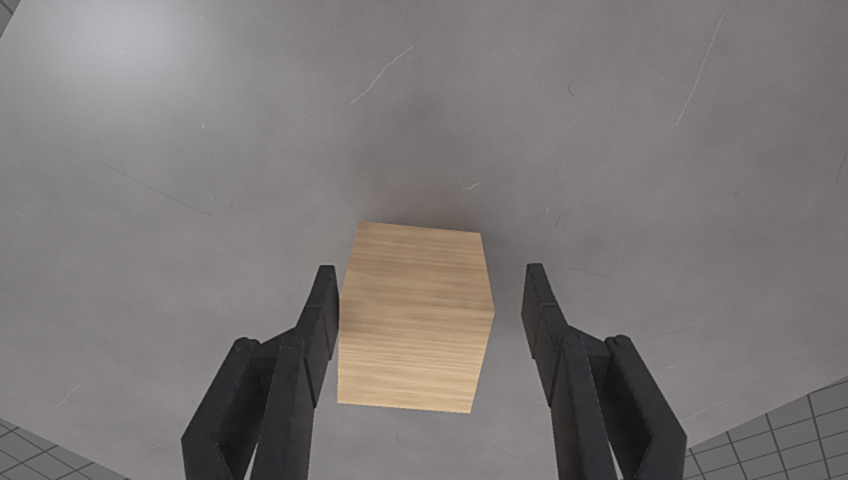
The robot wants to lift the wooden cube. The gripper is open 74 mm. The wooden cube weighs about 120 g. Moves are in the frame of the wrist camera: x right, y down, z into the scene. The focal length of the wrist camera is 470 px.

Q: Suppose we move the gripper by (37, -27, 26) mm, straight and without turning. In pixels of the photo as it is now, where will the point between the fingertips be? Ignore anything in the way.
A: (511, 225)

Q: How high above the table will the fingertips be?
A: 9 mm

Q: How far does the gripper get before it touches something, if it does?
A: About 1 mm
